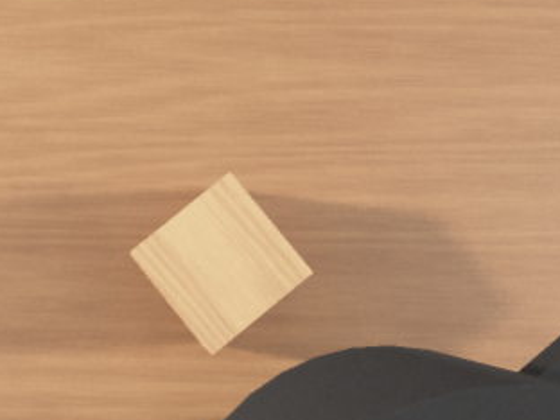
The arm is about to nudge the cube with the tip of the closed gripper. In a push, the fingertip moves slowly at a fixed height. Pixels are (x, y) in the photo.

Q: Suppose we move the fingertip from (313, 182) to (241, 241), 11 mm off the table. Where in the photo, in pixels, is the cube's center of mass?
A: (214, 263)

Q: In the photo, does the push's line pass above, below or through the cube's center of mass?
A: Through it

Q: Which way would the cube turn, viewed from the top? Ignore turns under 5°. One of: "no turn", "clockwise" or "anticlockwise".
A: no turn
